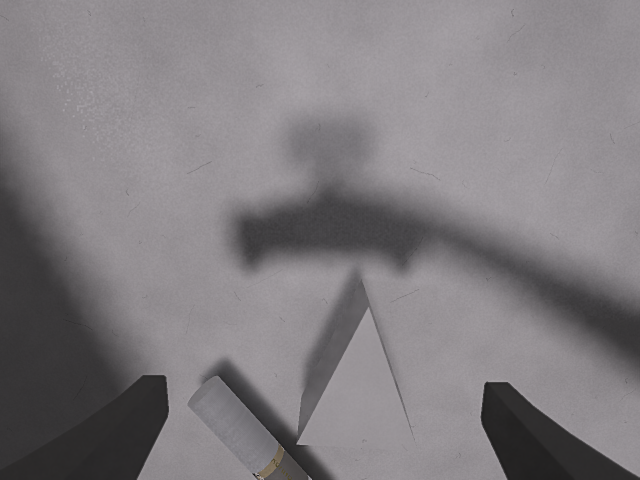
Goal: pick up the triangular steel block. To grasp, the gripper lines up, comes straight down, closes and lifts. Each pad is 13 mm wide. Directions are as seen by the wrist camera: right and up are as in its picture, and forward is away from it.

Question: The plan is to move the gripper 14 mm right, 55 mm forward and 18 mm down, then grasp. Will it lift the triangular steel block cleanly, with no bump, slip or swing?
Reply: Yes.
